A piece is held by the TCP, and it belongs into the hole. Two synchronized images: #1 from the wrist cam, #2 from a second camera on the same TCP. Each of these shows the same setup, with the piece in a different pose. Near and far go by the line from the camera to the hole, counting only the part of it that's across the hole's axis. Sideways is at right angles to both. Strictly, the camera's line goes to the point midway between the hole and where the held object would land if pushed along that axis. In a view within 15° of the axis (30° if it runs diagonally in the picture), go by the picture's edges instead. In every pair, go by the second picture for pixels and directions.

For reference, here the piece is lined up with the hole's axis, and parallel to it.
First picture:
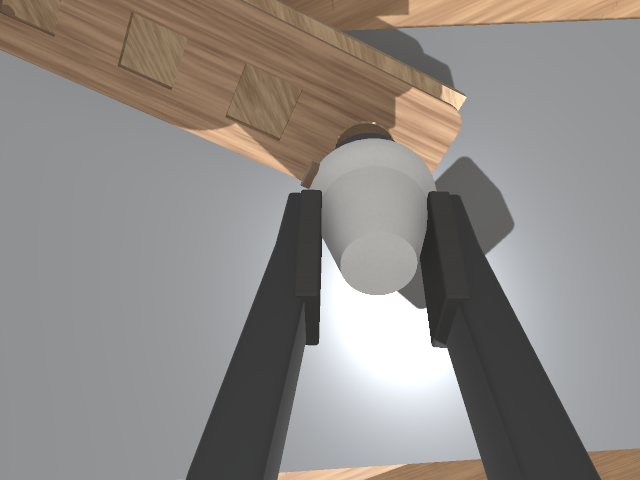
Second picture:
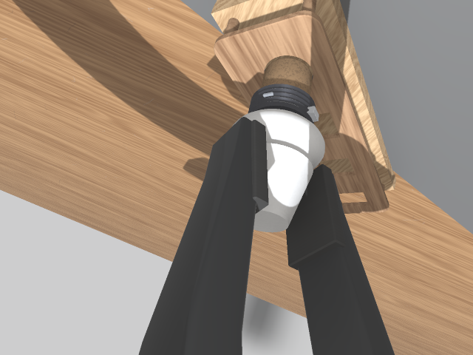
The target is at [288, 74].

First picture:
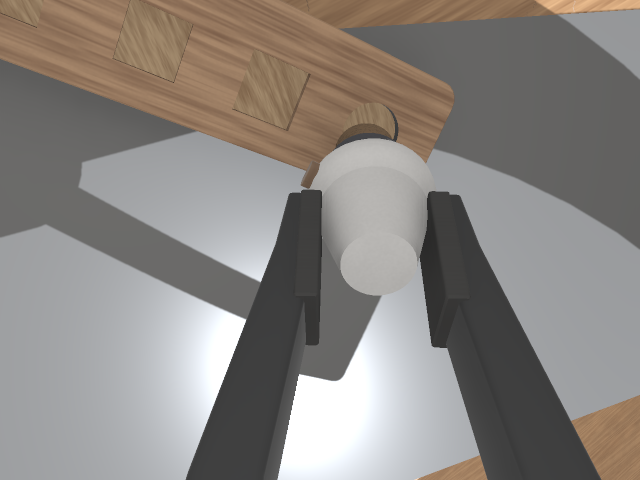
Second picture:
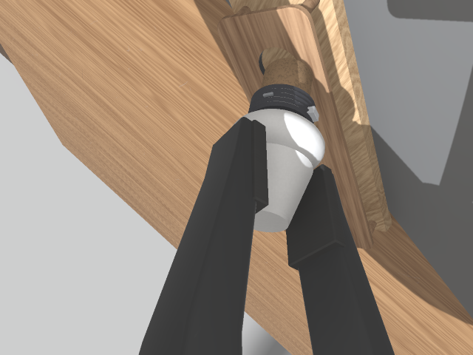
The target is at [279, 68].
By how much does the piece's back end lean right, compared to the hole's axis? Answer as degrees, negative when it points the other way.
19
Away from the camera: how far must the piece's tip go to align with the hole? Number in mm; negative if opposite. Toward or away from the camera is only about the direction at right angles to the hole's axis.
3.8

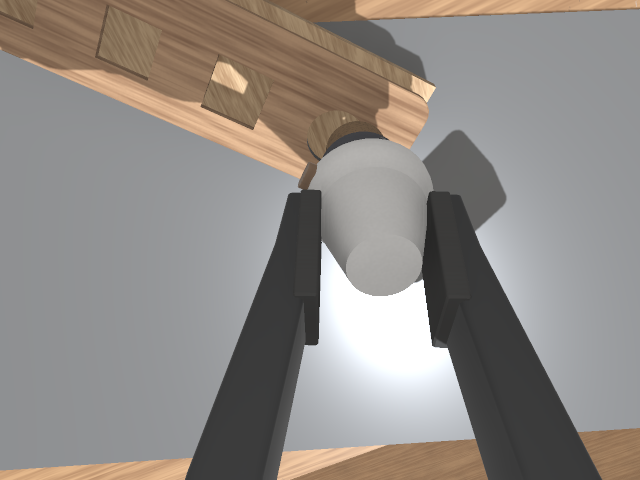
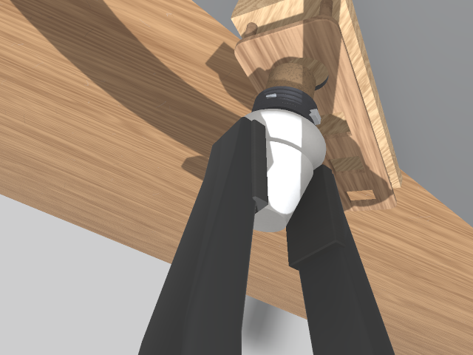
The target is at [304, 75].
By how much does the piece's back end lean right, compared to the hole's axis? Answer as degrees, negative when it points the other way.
-3
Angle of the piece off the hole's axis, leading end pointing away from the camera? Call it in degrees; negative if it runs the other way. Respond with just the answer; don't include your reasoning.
2
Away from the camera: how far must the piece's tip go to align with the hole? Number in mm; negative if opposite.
4.3

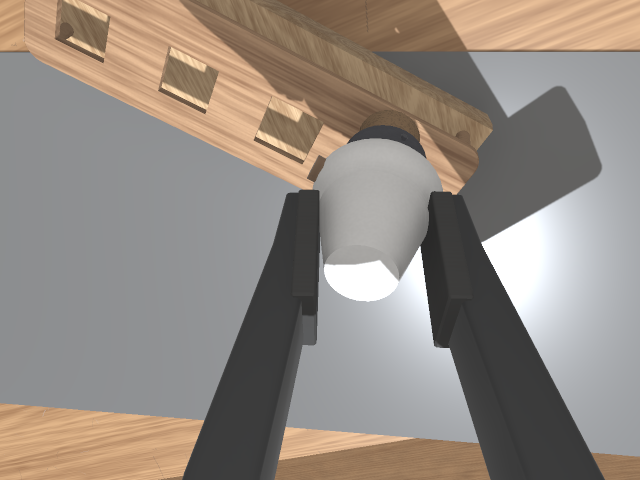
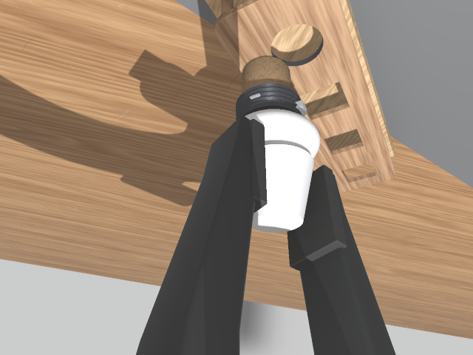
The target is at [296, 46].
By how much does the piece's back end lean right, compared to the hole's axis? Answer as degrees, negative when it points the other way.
-1
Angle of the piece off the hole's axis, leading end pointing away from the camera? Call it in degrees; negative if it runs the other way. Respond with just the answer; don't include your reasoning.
-1
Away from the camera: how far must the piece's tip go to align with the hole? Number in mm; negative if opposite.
-10.6
